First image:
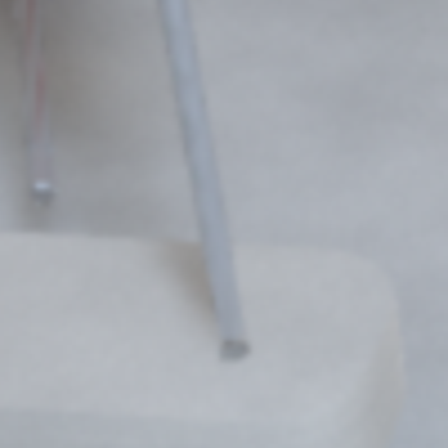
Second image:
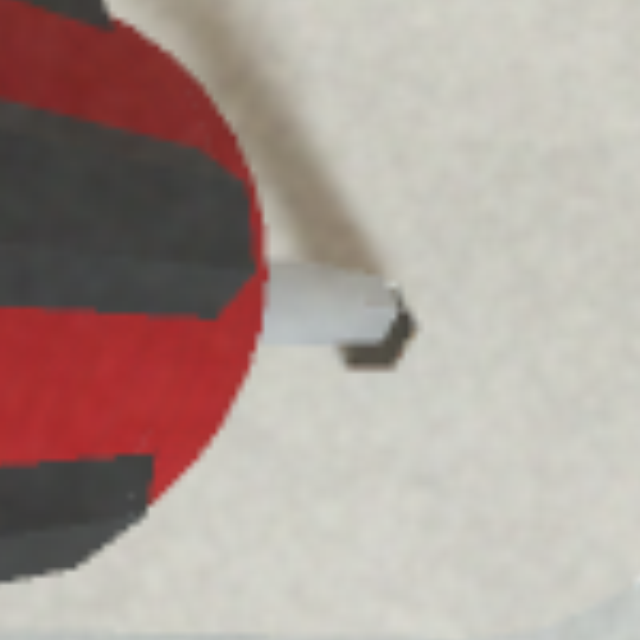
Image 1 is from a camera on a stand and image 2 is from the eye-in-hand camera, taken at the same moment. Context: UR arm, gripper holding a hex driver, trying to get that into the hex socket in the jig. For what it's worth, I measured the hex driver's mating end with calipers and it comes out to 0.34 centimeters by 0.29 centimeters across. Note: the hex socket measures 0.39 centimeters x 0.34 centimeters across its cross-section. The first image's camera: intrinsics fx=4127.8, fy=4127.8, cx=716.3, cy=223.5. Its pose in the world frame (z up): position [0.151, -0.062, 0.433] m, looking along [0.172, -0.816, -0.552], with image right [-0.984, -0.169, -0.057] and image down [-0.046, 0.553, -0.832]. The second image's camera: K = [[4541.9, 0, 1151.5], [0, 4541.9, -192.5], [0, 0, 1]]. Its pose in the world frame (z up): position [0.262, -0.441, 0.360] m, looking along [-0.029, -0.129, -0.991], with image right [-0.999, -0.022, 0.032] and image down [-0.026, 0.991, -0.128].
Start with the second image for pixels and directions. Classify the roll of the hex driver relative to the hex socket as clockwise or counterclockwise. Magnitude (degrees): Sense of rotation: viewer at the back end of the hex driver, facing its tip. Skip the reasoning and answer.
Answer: Counterclockwise, 1 degree
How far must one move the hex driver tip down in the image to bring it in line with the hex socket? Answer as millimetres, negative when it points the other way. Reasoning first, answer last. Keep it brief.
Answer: Tip at (363,309), hex socket at (370,325)
Gap along the axis ≈ 1.9 mm
Pushed straight in, it lands at (369,309)
Its miss has a component of 16.0 px up in the image
Scale that way ≈ 22.42 px/mm
Offset = 16.0 / 22.42 = 0.7 mm
Final answer: 0.7
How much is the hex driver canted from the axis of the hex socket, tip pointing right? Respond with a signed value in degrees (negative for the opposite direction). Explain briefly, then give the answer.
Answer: Tip at (363,309)
50 mm back along its center line: (121,287)
If it were straight, that would be at (154,280)
The difference has a component of 33.1 px left
At about 29.99 px/mm, that's 33.1 / 29.99 = 1.1 mm
Its back end leans asin(1.1 / 50) = 1° that way, so its tip points right
Final answer: 1
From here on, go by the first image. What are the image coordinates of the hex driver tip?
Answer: (231,334)
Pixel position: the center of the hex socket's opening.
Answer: (232,350)
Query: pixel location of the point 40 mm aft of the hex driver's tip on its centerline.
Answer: (180,45)
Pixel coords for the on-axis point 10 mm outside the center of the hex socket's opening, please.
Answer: (222,281)
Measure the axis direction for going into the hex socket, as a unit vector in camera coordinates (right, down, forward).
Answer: [0.06, 0.83, 0.55]
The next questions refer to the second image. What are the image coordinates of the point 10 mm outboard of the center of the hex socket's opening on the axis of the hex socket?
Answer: (337,322)
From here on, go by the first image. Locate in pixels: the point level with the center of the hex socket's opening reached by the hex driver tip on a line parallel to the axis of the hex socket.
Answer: (233,347)
